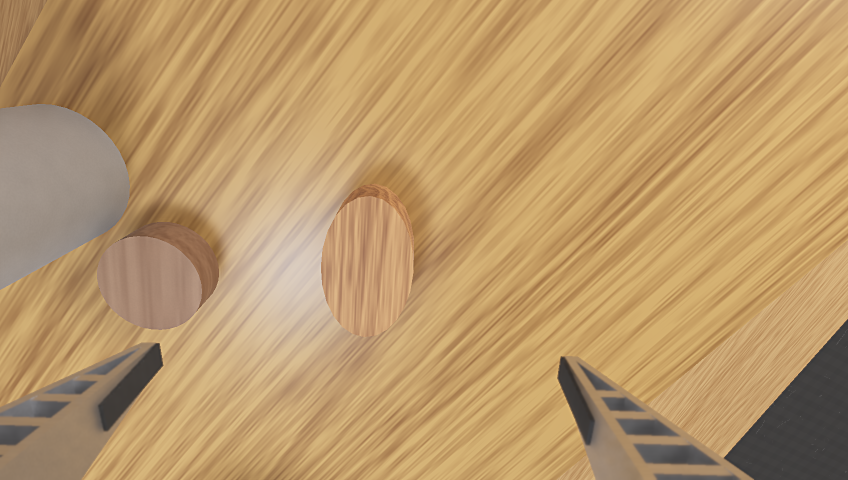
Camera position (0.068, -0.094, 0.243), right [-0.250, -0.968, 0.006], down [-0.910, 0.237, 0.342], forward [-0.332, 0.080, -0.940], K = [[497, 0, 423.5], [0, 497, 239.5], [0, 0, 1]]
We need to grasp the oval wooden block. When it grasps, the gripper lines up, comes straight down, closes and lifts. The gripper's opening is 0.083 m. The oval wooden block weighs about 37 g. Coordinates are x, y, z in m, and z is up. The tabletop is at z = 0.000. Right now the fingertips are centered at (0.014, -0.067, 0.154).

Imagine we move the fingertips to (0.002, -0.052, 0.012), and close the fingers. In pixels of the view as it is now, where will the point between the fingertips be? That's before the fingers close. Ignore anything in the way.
(371, 220)

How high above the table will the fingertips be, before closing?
0.012 m

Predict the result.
It's held firmly, and lifts cleanly.

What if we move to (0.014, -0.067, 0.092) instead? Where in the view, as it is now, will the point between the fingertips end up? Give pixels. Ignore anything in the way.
(382, 250)

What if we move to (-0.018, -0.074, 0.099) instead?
(427, 340)

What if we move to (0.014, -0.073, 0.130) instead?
(397, 301)

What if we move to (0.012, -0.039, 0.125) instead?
(276, 325)

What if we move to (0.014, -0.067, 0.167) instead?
(354, 400)

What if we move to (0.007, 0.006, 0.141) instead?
(96, 416)

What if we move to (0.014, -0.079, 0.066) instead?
(418, 219)
